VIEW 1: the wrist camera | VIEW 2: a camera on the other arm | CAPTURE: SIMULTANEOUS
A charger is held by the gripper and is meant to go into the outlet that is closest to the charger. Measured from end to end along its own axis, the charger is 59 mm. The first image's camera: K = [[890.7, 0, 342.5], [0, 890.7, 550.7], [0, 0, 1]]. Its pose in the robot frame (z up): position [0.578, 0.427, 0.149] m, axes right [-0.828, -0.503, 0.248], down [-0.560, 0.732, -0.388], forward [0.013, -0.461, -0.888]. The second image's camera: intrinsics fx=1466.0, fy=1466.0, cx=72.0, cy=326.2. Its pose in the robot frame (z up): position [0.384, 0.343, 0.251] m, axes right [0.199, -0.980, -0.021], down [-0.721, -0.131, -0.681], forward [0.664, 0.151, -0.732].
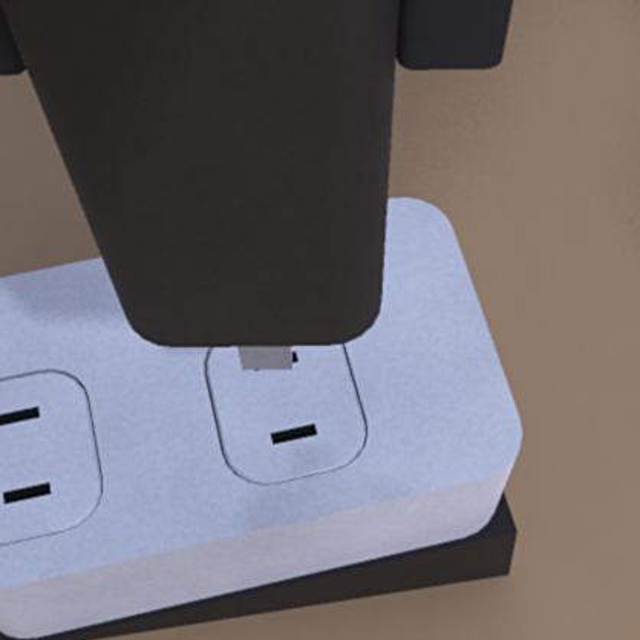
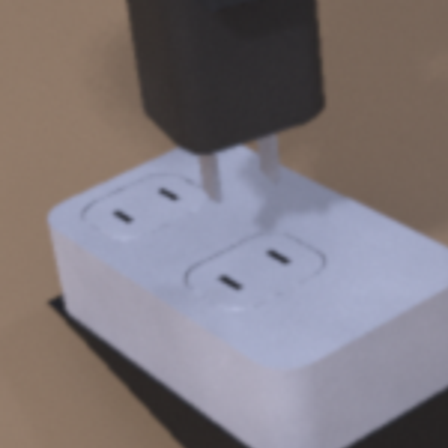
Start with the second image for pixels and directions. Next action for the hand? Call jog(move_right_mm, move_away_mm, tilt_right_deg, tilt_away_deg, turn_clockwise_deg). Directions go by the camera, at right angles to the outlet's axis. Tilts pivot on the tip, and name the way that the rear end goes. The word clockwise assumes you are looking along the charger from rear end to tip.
jog(0.6, -0.6, 0, 0, -13)
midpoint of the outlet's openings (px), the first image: (284, 397)
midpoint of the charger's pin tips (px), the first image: (268, 323)
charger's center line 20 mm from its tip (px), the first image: (252, 214)
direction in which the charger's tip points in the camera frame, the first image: [0.01, 0.34, 0.94]
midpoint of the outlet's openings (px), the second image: (254, 269)
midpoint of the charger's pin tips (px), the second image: (242, 187)
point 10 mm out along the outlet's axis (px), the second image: (249, 228)
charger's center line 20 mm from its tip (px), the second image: (231, 96)
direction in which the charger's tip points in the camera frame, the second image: [0.17, 0.81, 0.56]
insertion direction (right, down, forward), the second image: [0.17, 0.81, 0.56]
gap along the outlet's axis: 19.4 mm
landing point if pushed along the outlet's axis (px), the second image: (251, 268)
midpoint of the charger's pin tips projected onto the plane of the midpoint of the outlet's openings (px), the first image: (279, 398)

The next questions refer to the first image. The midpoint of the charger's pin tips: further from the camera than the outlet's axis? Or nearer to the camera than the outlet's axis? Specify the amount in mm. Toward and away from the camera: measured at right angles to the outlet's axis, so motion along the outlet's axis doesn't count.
nearer, 0.2 mm
